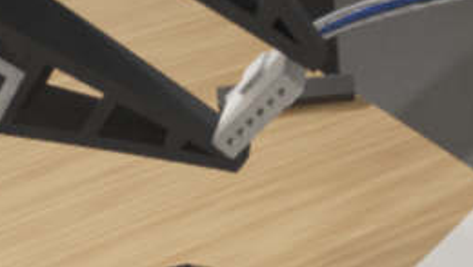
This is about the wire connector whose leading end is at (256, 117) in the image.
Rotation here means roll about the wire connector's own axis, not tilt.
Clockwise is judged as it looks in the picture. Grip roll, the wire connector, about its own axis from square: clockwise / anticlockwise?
Clockwise
